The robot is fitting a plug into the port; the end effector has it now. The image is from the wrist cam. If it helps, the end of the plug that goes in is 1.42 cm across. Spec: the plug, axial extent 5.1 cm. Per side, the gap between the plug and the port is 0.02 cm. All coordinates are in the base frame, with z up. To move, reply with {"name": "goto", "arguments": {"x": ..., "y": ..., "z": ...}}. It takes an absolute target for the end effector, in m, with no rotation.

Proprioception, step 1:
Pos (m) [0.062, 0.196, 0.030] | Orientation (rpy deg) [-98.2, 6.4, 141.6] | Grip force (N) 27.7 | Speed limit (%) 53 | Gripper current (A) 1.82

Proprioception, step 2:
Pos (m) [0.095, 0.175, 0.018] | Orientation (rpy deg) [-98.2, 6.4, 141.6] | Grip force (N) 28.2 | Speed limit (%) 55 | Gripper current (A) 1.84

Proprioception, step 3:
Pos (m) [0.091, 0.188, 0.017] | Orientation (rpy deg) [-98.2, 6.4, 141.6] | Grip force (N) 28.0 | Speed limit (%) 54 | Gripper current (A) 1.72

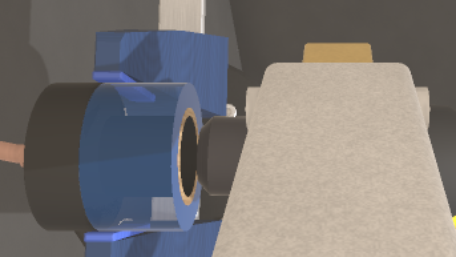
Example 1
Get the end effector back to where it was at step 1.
{"name": "goto", "arguments": {"x": 0.062, "y": 0.196, "z": 0.030}}
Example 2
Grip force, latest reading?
28.0 N
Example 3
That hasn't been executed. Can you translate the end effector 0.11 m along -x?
{"name": "goto", "arguments": {"x": -0.019, "y": 0.188, "z": 0.017}}
